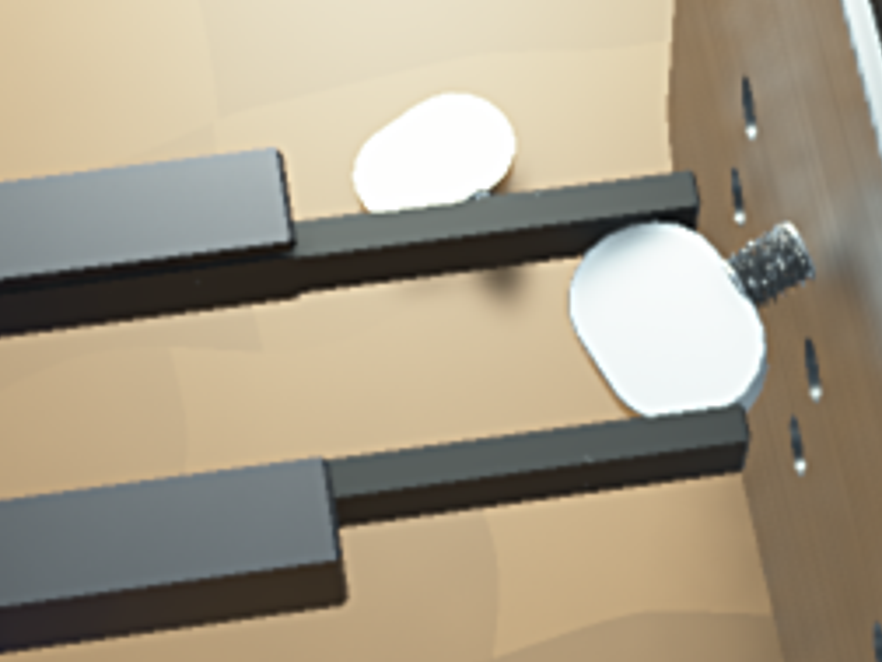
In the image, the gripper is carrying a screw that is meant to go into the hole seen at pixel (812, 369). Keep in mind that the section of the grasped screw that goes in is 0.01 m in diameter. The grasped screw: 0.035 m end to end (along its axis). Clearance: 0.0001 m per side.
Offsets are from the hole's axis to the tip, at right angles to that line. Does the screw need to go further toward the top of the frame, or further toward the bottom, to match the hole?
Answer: Further toward the bottom
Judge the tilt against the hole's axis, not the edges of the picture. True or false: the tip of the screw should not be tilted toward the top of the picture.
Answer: True
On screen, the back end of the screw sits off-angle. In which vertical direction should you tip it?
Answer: Up
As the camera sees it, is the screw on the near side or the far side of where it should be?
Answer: the near side
